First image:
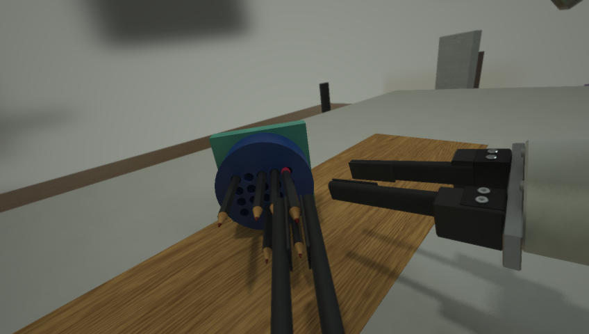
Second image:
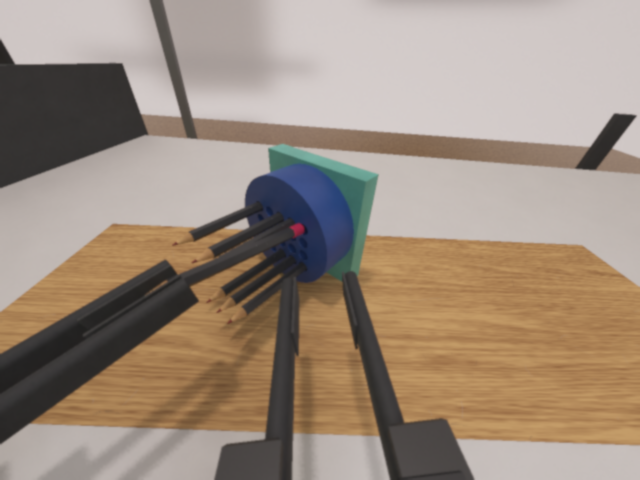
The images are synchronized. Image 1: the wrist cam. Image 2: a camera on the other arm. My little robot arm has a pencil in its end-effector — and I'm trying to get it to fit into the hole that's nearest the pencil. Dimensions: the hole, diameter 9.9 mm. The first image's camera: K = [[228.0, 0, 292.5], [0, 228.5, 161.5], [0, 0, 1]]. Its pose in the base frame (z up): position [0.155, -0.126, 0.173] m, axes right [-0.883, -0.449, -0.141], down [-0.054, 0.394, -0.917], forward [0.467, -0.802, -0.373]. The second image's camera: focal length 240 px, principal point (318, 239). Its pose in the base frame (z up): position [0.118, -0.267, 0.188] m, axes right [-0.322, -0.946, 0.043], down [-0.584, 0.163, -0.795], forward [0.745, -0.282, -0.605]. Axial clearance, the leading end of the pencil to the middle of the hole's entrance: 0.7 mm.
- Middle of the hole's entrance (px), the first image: (287, 171)
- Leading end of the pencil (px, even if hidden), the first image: (285, 171)
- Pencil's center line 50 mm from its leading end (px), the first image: (289, 186)
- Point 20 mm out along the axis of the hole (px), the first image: (288, 179)
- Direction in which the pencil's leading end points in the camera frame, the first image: [-0.09, -0.21, 0.97]
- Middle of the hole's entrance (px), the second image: (303, 229)
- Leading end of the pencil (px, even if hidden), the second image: (300, 228)
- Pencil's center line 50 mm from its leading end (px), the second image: (250, 250)
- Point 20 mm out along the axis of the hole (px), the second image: (285, 240)
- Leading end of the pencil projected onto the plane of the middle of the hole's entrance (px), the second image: (301, 228)
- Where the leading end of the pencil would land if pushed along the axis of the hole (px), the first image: (285, 171)
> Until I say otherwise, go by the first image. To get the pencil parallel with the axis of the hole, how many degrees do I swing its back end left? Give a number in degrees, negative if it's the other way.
2
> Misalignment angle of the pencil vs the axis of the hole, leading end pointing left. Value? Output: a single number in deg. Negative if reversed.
2
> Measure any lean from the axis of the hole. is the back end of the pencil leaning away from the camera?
no
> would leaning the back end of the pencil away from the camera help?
yes
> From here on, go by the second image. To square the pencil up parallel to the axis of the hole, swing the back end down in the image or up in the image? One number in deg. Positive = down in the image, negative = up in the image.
5
